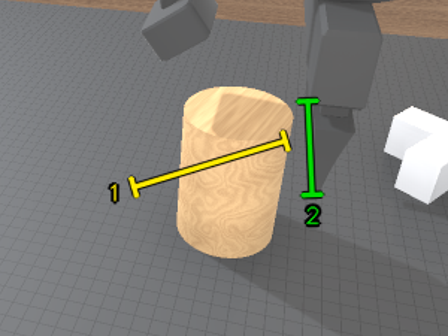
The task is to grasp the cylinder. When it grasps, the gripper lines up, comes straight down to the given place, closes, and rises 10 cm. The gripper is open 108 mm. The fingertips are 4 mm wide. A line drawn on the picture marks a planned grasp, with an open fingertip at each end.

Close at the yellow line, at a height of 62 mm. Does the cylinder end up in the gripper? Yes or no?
Yes
